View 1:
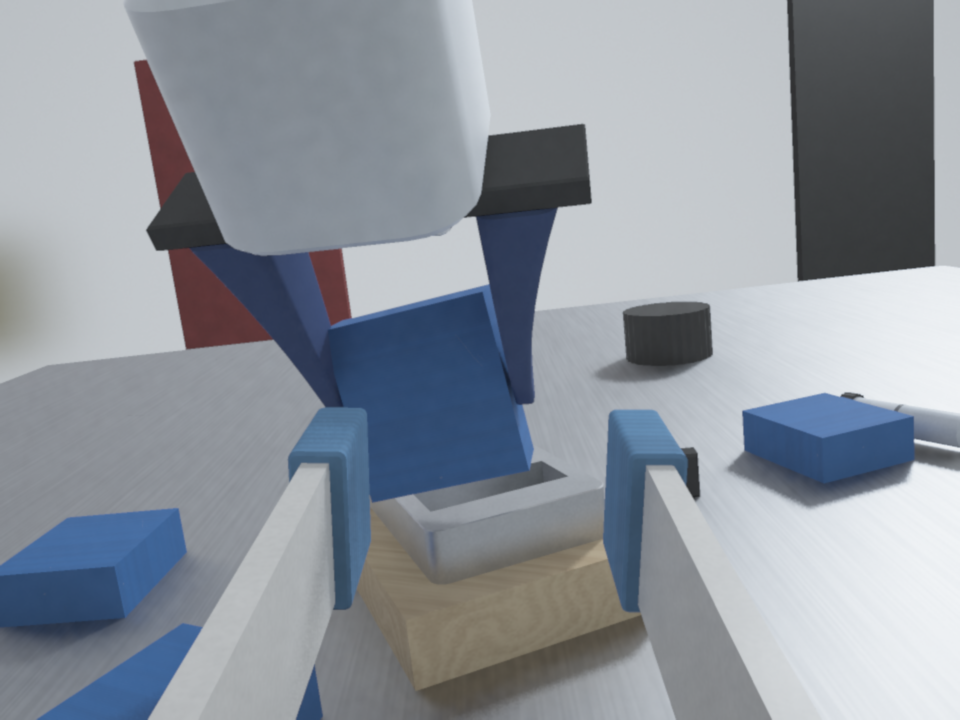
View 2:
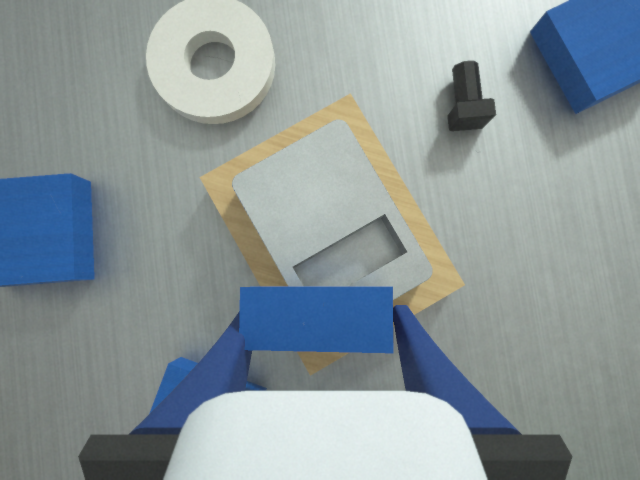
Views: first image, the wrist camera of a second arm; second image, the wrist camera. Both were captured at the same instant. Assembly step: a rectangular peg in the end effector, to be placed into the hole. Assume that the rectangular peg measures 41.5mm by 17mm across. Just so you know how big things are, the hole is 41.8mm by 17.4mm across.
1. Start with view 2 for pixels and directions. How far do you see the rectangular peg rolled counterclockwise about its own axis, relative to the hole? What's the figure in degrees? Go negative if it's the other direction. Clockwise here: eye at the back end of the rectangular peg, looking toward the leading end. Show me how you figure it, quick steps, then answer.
Across its leading end, its midline runs from [335, 286] to [335, 333]
Matched to the hole, that would run from [324, 289] to [347, 330]
So it's rolled about 30° clockwise
Answer: -30
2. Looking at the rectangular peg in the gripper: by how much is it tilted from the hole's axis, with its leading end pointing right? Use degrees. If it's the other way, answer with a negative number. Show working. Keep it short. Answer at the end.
Leading end at [335, 309]
30 mm back along its center line: [323, 315]
If it were straight, that would be at [337, 315]
The difference has a component of 14.6 px left
At about 3.34 px/mm, that's 14.6 / 3.34 = 4.4 mm
Its back end leans asin(4.4 / 30) = 8° that way, so its leading end points right
Answer: 8
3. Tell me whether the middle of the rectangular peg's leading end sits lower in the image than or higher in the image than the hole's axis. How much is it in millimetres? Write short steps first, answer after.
Leading end at [335, 309], hole at [350, 259]
Gap along the axis ≈ 10.1 mm
Pushed straight in, it lands at [335, 308]
Its miss has a component of 48.8 px down in the image
Scale that way ≈ 2.59 px/mm
Offset = 48.8 / 2.59 = 18.8 mm
Answer: Lower, 18.8 mm
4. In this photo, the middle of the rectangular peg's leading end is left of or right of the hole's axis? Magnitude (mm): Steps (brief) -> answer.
Leading end at [335, 309], hole at [350, 259]
Gap along the axis ≈ 10.1 mm
Pushed straight in, it lands at [335, 308]
Its miss has a component of 15.1 px left
Scale that way ≈ 2.58 px/mm
Offset = 15.1 / 2.58 = 5.9 mm
Answer: Left, 5.9 mm
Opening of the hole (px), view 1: [489, 484]
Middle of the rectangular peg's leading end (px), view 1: [454, 475]
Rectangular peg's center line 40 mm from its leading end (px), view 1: [414, 328]
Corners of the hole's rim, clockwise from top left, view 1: [411, 492], [541, 460], [568, 476], [430, 511]
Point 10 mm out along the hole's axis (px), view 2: [351, 258]
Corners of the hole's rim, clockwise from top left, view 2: [292, 266], [384, 213], [407, 252], [314, 305]
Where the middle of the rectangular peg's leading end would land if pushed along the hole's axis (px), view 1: [459, 511]
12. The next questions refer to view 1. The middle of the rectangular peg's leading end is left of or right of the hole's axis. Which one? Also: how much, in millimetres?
Left, 9.2 mm
